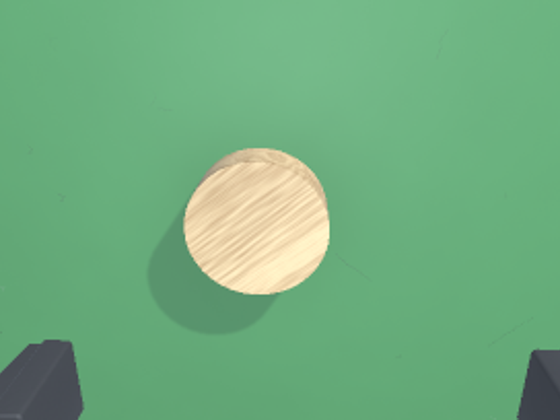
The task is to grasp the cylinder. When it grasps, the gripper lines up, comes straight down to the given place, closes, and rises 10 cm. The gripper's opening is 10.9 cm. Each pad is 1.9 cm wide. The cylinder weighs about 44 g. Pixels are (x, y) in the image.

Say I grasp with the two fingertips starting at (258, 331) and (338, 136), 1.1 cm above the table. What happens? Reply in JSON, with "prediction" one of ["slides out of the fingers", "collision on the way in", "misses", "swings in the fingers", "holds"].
{"prediction": "holds"}
